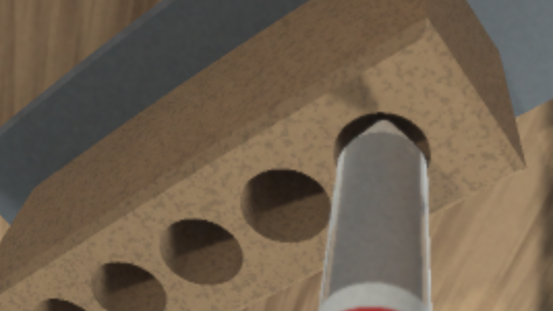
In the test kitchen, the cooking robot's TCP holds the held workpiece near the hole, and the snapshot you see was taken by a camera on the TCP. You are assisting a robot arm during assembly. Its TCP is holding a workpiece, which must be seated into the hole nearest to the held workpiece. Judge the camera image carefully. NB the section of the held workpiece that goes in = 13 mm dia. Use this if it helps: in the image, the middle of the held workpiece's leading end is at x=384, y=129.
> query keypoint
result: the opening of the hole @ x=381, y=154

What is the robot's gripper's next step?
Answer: Shift the workpiece 6.6 mm away from the camera. Then slide it straight in.
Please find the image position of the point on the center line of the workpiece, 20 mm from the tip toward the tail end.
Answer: x=380, y=204
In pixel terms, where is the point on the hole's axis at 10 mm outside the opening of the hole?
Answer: x=379, y=189
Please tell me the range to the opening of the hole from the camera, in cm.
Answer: 12.8 cm
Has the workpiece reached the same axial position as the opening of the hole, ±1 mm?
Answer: No
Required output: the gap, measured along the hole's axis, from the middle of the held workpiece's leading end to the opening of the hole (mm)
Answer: 2.8
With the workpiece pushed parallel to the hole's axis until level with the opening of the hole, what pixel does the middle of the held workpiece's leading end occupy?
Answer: x=384, y=120
